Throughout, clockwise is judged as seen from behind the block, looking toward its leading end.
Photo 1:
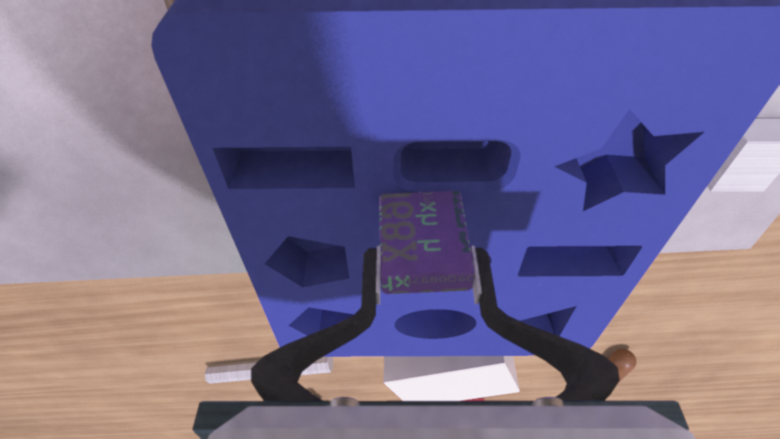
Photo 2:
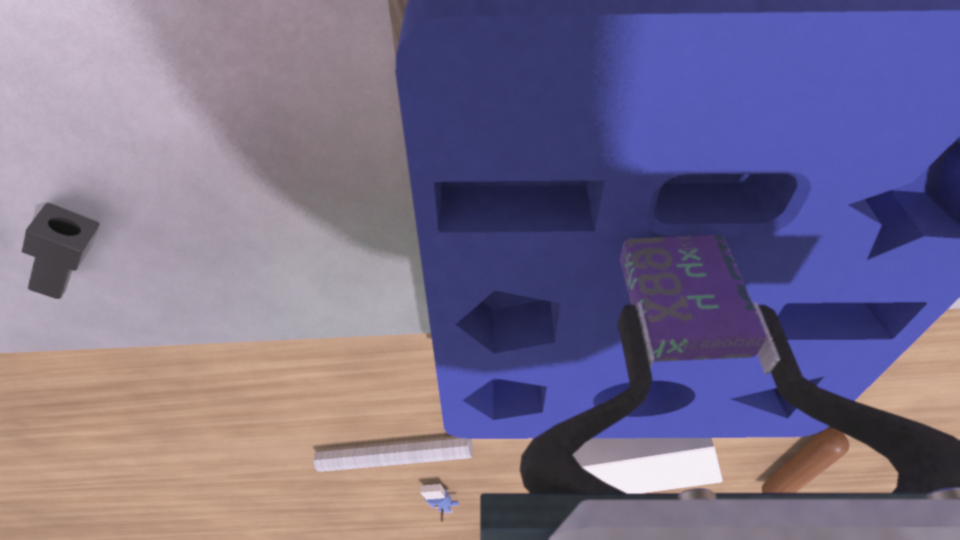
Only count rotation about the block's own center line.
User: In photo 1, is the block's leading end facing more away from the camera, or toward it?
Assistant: Away
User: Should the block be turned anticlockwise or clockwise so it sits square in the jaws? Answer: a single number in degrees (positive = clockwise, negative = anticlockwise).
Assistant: 2
